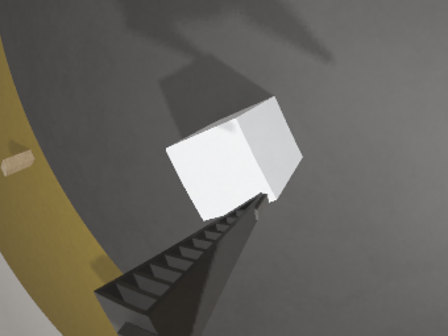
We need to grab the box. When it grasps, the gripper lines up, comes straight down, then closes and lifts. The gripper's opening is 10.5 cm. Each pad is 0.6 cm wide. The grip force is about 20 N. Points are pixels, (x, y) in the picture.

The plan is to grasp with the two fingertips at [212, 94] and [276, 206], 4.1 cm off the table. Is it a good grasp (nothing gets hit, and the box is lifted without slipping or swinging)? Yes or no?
Yes
